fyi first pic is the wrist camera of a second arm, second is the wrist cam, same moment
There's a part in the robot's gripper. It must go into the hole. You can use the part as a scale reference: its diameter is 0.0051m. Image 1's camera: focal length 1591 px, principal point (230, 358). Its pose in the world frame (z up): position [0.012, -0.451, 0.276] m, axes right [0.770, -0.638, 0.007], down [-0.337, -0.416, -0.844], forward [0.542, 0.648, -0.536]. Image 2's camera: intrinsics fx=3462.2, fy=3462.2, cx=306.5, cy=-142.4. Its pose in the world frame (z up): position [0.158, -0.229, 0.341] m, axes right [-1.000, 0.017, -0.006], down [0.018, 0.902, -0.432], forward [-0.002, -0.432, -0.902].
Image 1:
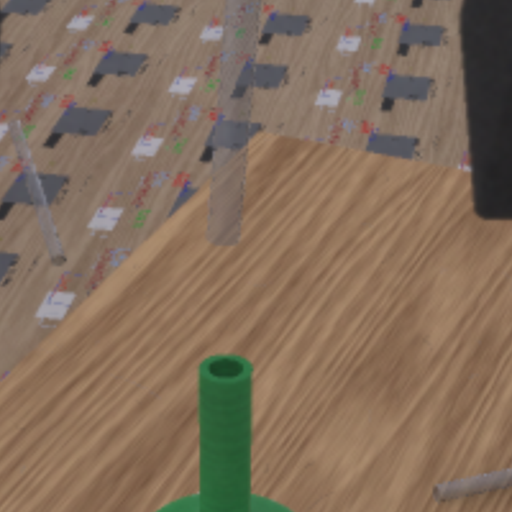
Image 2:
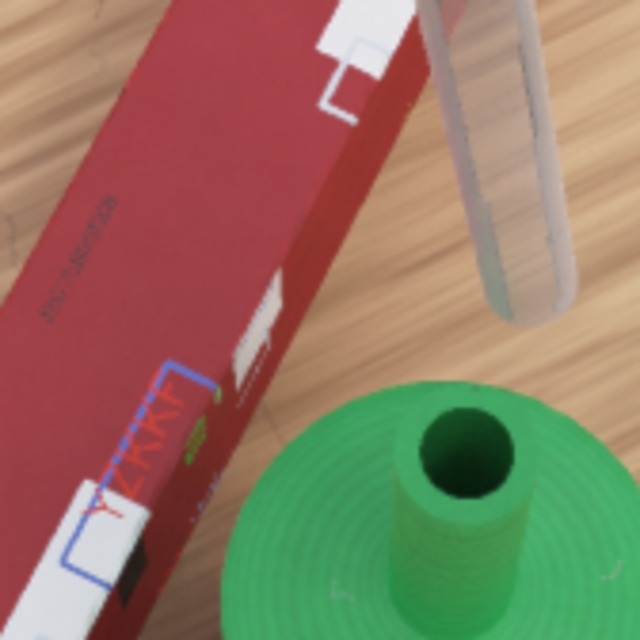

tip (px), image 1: (223, 239)
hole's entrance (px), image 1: (225, 368)
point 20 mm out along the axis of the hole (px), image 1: (226, 258)
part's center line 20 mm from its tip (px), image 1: (233, 112)
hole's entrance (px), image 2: (467, 453)
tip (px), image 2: (530, 281)
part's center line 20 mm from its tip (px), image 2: (505, 157)
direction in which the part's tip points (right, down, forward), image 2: [0.12, 0.41, 0.90]
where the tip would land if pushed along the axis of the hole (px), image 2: (508, 416)
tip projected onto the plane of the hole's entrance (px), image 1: (222, 379)
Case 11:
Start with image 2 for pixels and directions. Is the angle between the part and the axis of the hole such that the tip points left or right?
right
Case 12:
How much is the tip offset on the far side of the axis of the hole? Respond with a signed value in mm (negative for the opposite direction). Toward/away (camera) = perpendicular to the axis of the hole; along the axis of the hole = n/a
+2.7
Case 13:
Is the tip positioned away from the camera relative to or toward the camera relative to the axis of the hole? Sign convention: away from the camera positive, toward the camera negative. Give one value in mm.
+2.7
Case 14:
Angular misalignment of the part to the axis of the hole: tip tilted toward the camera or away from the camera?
away
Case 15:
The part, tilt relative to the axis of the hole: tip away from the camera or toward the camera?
away
